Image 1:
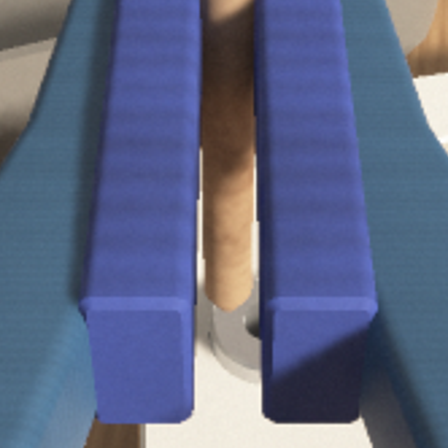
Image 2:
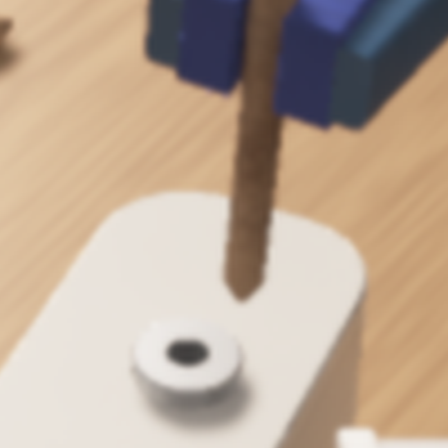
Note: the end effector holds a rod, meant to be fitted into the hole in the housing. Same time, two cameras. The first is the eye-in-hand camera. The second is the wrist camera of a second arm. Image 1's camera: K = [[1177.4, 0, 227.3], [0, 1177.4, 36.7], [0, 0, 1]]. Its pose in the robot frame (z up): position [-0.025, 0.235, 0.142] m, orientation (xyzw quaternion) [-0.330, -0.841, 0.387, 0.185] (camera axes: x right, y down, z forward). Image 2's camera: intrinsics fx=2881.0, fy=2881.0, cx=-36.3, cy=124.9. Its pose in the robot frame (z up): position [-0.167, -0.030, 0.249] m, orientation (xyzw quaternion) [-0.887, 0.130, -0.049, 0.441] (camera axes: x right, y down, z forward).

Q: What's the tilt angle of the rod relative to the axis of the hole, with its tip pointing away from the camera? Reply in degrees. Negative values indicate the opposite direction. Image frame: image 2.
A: 1.3

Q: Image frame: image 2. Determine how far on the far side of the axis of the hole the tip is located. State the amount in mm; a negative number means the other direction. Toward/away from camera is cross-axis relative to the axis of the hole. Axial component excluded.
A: 1.4

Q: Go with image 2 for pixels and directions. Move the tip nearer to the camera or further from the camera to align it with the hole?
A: Nearer

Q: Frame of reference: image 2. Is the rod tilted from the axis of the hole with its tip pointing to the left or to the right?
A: Left

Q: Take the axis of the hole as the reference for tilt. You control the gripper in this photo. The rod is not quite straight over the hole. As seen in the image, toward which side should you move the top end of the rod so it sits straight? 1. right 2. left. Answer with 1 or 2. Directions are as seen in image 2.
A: 2
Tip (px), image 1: [227, 305]
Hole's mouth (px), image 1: [267, 321]
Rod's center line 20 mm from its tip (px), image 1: [227, 162]
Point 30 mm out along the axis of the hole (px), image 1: [293, 111]
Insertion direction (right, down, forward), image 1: [-0.06, 0.77, 0.63]
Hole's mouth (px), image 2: [187, 352]
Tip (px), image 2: [241, 298]
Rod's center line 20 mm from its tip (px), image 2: [257, 153]
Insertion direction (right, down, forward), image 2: [0.03, 0.79, 0.61]
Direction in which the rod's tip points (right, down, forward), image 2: [-0.02, 0.78, 0.63]
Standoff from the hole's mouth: 6.8 mm
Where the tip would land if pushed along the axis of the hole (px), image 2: [239, 346]
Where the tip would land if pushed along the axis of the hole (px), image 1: [224, 347]
